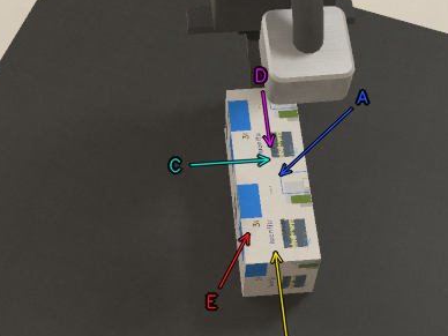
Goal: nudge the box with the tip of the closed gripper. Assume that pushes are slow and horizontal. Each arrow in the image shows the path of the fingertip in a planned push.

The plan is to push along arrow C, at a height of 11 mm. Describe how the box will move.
It slides, and turns clockwise by about 30° (seen from above).
